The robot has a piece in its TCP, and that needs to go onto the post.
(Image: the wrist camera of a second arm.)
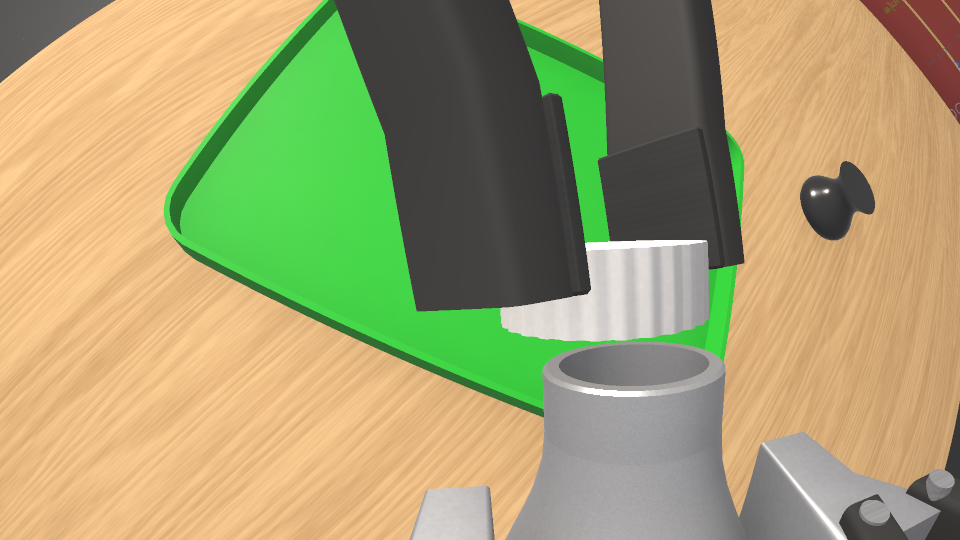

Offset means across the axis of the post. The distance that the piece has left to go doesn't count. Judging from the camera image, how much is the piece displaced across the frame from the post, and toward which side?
4.3 mm toward the left
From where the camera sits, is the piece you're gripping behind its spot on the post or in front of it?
Behind
